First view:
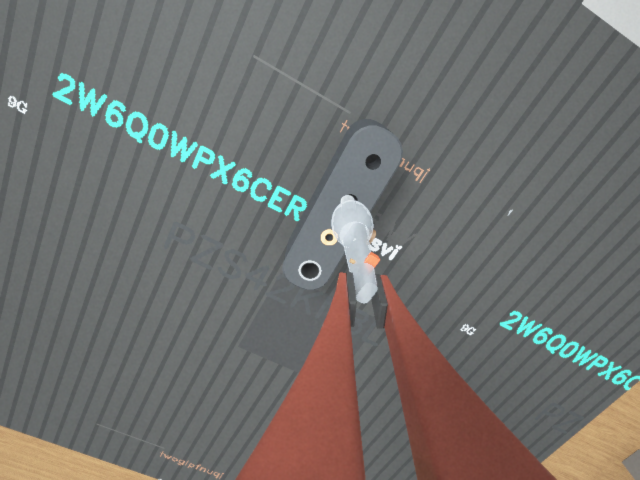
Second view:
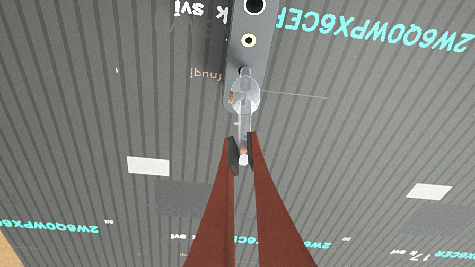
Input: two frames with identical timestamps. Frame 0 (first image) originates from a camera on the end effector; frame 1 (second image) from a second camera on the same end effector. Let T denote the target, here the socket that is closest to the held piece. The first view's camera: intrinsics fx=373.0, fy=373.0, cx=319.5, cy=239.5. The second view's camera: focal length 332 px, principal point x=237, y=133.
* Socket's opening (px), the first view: x=350, y=201
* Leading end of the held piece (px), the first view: x=347, y=201
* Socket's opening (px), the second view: x=243, y=71
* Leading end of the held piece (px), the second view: x=245, y=70
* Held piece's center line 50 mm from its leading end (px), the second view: x=244, y=123
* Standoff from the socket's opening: 0.3 mm
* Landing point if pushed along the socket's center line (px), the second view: x=245, y=70
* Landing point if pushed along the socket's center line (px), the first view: x=347, y=201
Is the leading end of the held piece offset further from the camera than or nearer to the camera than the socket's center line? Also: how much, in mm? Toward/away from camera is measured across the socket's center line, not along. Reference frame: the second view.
Nearer, 0.4 mm
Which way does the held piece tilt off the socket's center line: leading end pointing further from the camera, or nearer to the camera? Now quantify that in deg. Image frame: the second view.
Further, 2°
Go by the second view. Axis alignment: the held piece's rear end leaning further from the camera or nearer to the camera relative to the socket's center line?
Nearer
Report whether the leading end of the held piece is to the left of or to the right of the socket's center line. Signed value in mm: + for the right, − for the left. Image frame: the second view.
+1.2
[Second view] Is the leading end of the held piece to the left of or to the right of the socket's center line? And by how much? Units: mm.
Right, 1.2 mm
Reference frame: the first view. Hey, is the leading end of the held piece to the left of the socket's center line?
Yes
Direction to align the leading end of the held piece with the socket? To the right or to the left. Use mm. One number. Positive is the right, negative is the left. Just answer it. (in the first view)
+1.3
